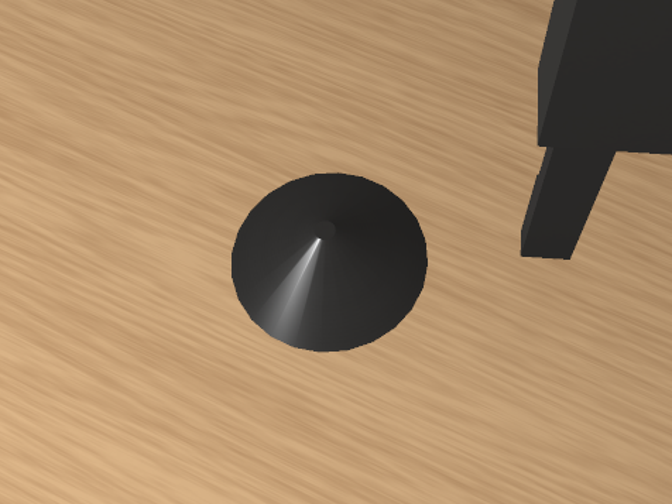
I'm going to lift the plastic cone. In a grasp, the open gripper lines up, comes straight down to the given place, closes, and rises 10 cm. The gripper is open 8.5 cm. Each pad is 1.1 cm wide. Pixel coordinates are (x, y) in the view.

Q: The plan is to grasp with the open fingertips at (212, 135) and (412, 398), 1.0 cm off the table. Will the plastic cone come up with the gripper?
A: No.
